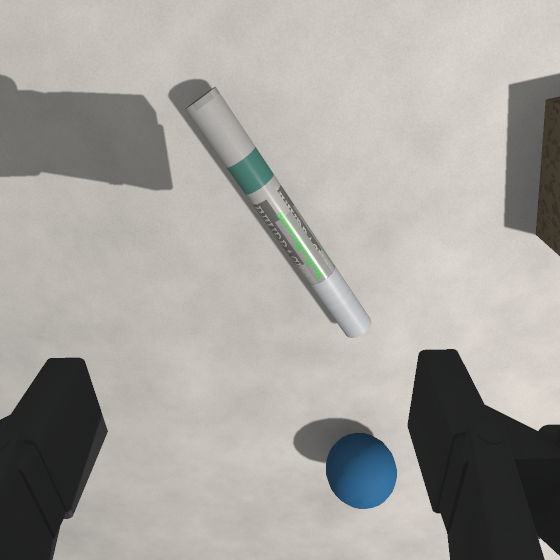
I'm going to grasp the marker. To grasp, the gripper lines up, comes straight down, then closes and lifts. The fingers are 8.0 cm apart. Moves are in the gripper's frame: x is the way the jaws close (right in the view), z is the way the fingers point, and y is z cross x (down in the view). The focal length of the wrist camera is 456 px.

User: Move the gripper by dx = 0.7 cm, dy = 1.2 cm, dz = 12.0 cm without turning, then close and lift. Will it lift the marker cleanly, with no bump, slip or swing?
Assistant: Yes.

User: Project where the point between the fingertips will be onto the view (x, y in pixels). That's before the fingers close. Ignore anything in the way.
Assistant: (283, 235)
